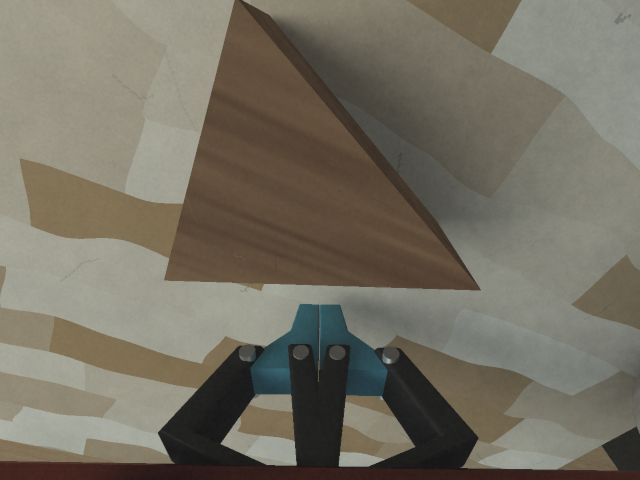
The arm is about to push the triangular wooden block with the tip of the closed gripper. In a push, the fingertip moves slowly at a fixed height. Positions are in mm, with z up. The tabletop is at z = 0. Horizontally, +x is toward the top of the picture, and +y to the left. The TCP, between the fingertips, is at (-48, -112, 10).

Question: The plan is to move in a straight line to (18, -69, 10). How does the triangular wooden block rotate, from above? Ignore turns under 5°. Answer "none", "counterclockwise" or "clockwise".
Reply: clockwise
